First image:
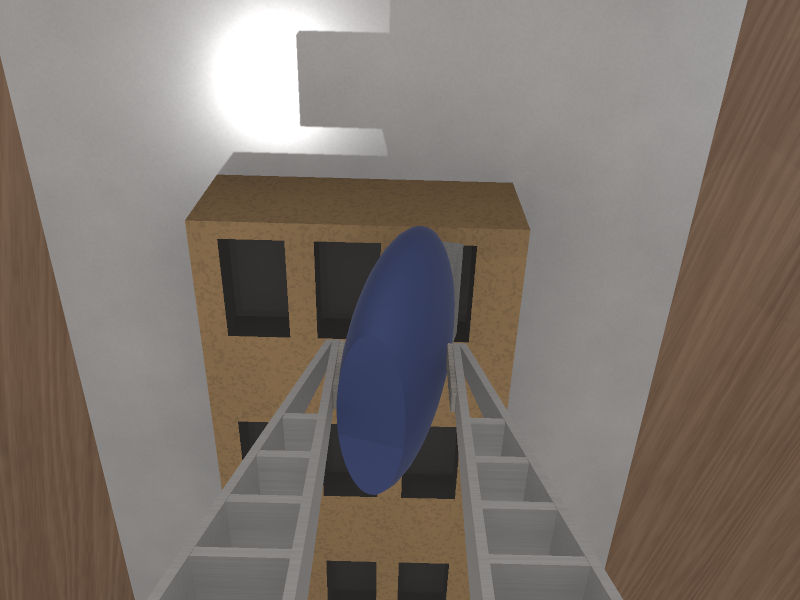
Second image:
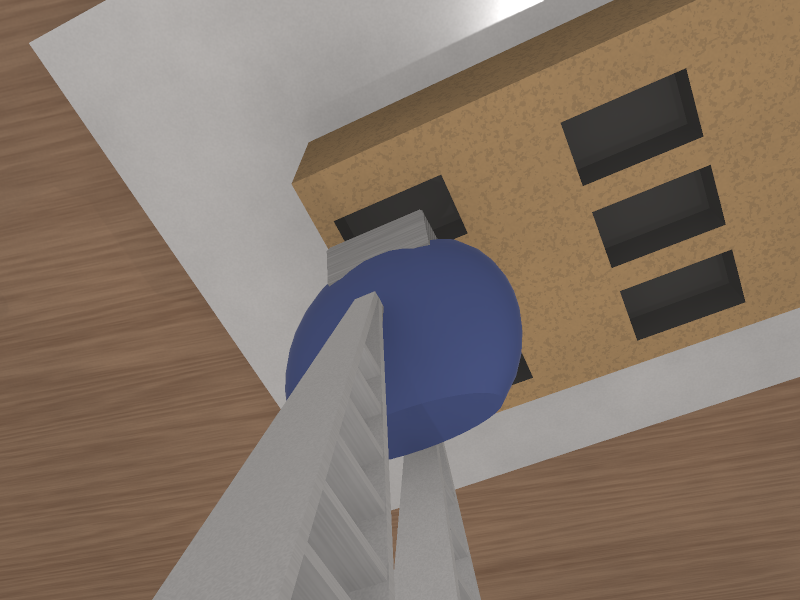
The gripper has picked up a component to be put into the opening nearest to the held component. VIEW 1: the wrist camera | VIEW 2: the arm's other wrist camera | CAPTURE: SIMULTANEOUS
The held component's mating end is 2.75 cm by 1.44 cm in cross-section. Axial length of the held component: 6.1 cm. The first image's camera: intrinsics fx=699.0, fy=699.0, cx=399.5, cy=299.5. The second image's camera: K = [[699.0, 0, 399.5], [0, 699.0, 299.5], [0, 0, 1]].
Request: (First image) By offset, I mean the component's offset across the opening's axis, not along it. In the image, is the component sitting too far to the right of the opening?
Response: No
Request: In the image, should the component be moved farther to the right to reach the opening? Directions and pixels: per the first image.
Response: Yes
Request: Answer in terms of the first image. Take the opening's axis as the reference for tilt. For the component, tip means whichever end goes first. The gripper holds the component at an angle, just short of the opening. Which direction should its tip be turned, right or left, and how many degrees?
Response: Left, 14 degrees
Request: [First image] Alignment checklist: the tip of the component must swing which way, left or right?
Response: left
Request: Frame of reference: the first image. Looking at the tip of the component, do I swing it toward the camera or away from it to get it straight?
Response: Toward
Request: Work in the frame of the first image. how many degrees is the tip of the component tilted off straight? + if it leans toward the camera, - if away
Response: -2°
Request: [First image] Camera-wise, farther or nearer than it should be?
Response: Nearer
